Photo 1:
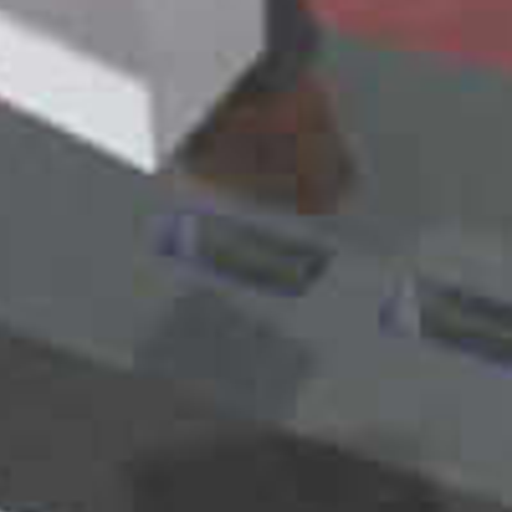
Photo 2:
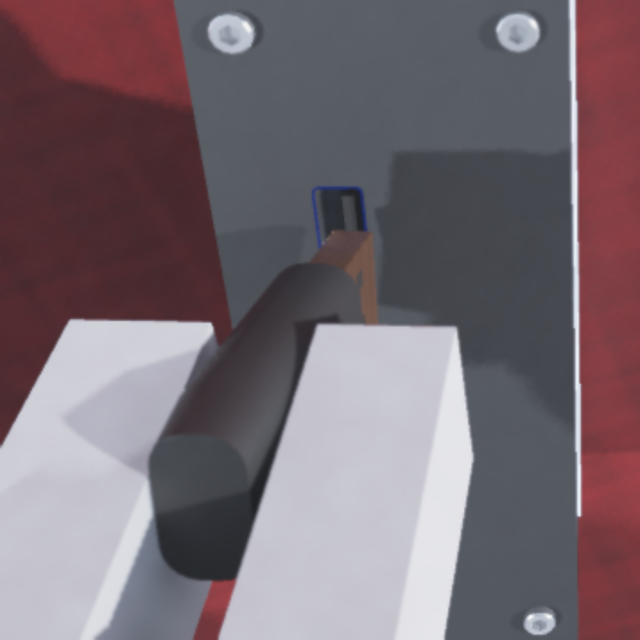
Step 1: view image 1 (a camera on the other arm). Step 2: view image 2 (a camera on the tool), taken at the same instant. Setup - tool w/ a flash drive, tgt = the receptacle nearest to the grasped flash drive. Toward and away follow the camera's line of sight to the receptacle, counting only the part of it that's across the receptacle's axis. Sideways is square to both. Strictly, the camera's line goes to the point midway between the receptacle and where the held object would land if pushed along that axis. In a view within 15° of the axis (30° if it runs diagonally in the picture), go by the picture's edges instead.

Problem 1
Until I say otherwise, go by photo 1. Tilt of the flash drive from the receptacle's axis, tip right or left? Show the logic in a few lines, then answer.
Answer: Tip at [277, 186]
10 mm back along its center line: [228, 82]
If it were straight, that would be at [255, 75]
The difference has a component of 27.6 px left
At about 14.39 px/mm, that's 27.6 / 14.39 = 1.9 mm
Its back end leans asin(1.9 / 10) = 11° that way, so its tip points right
Answer: right
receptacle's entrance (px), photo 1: [244, 252]
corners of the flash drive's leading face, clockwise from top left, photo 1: [229, 155], [360, 176], [328, 219], [196, 196]
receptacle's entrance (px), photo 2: [342, 235]
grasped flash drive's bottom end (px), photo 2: [356, 278]
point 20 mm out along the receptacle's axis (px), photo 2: [307, 343]
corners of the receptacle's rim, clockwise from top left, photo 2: [313, 189], [359, 188], [369, 279], [325, 280]
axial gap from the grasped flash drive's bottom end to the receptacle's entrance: 5.4 mm
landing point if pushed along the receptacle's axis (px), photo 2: [363, 251]
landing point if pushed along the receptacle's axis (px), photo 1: [288, 243]
